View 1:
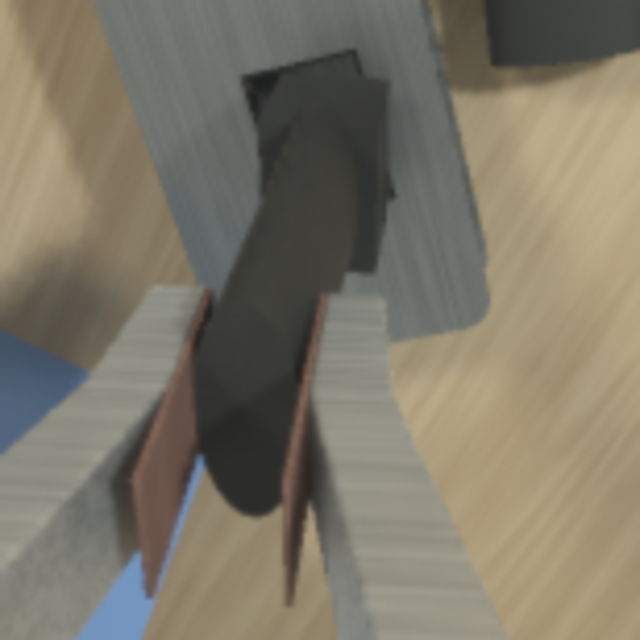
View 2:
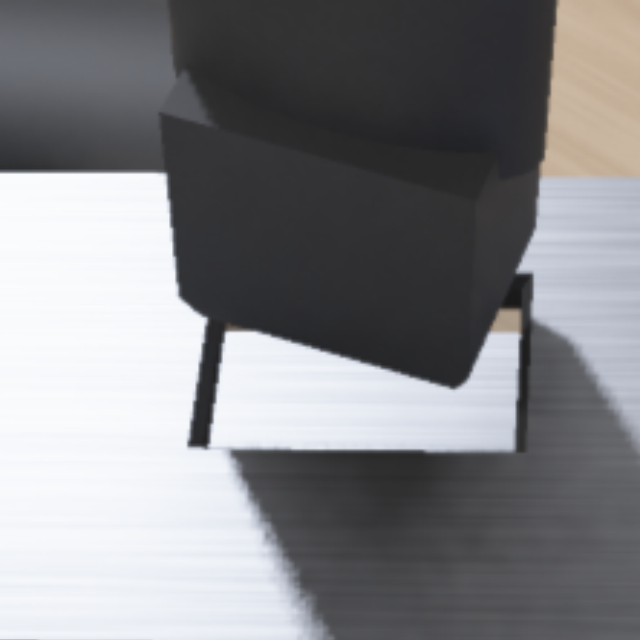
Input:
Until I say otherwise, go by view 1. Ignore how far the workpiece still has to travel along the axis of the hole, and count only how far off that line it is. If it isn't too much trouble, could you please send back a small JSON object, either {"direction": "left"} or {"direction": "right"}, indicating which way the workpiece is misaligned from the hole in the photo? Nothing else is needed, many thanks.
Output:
{"direction": "right"}
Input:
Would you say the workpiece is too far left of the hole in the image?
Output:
No
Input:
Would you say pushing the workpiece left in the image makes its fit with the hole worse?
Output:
No
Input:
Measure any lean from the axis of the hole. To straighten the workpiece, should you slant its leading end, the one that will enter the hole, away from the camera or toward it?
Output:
away
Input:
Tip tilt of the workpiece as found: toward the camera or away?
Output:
As found, the tip is tilted 5.4° toward the camera.
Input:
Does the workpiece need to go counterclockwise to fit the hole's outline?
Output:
Yes
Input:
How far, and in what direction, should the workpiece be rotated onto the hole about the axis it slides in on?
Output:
16.1 degrees counterclockwise
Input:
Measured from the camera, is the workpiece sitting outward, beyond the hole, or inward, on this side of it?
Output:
Inward
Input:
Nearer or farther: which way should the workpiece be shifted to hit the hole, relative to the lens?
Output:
Farther
